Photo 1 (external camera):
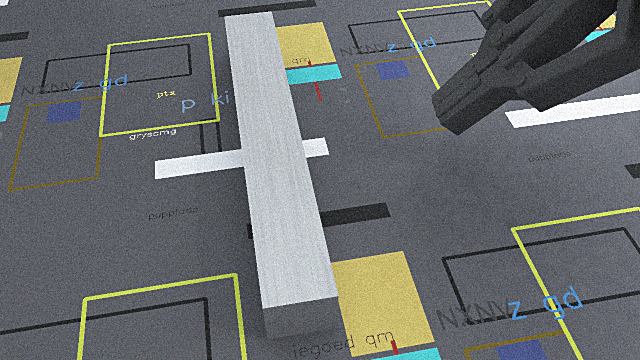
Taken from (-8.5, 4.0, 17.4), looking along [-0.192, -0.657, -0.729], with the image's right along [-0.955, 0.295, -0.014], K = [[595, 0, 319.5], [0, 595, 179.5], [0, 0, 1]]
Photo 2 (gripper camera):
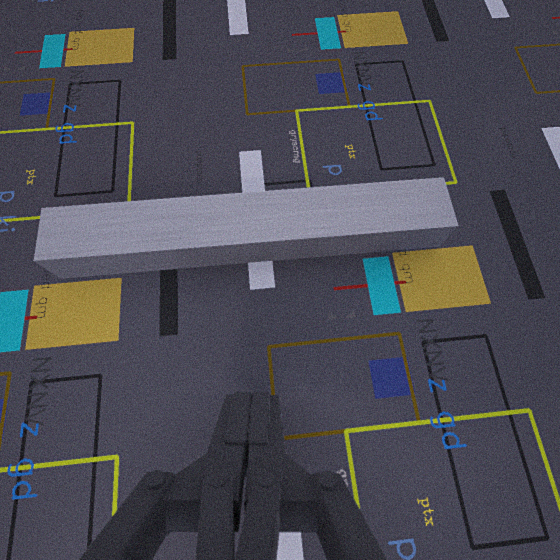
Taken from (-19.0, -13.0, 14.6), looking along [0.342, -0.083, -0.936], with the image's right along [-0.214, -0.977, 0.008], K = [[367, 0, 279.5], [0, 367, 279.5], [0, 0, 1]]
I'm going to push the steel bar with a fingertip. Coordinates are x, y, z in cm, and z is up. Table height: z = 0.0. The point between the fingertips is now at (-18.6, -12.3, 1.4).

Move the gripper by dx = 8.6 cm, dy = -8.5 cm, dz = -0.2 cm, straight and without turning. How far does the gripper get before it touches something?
About 6.9 cm
